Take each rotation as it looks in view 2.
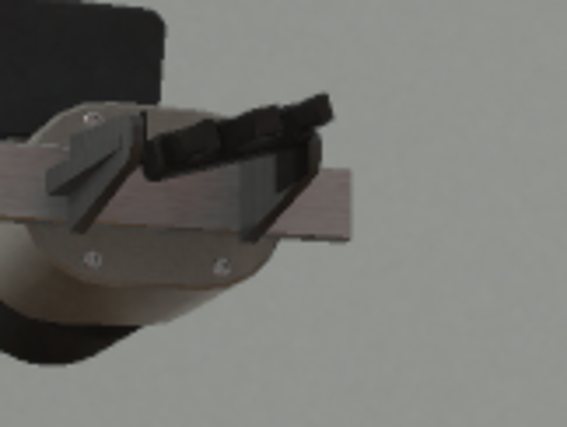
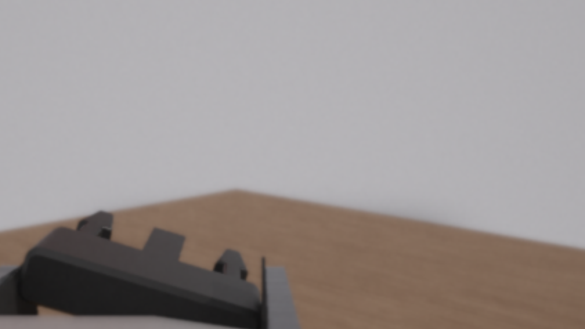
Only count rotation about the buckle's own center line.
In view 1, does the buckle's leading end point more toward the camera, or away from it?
toward
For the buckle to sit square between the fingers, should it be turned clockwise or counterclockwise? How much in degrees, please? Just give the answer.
counterclockwise, 18°
